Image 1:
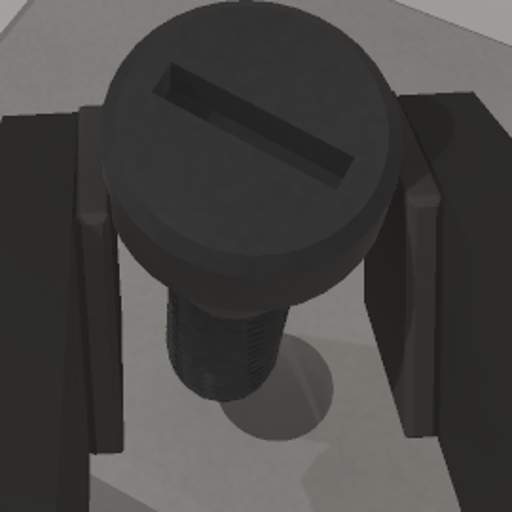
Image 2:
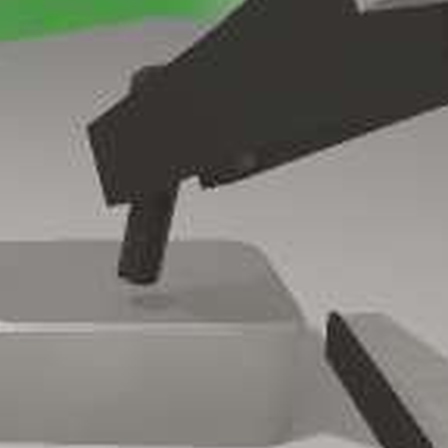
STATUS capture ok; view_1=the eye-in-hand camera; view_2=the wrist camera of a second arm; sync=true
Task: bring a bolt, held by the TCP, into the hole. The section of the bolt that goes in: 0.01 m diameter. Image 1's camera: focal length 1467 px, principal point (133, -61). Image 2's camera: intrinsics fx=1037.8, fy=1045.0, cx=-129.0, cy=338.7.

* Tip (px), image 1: (221, 347)
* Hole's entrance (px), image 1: (274, 384)
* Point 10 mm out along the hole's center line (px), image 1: (278, 330)
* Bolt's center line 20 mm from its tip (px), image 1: (232, 270)
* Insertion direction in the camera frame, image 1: [0.03, 0.69, 0.72]
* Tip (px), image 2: (137, 276)
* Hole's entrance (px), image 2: (153, 301)
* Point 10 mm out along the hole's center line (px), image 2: (156, 260)
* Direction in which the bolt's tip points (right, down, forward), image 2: [-0.05, 0.84, 0.54]
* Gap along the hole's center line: 7.2 mm
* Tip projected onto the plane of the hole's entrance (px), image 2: (136, 305)
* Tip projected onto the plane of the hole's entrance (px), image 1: (220, 385)

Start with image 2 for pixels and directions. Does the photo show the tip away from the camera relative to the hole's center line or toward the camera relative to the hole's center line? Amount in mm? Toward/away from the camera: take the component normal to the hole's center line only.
2.9 mm toward

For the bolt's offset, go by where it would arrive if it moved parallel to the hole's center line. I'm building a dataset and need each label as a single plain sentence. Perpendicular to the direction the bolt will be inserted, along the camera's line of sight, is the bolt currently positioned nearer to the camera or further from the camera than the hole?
It is positioned nearer to the camera.

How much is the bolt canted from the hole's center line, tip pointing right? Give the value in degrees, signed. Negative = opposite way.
-8

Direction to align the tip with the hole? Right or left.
Right

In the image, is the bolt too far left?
Yes

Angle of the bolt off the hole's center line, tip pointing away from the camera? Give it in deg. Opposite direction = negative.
9

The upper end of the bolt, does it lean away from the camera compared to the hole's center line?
No
